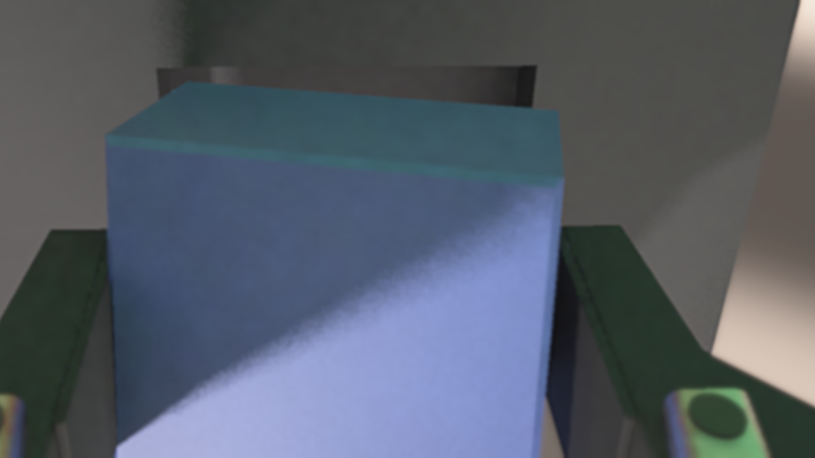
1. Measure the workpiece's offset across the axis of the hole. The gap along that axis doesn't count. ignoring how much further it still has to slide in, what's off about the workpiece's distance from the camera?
it's too close
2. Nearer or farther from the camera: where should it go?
farther
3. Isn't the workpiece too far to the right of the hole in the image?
Yes
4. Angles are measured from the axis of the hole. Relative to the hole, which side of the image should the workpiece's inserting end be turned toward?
Left
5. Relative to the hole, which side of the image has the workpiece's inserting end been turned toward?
Right
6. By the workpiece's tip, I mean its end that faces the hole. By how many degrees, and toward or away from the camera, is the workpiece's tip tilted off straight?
15 degrees, away from the camera.
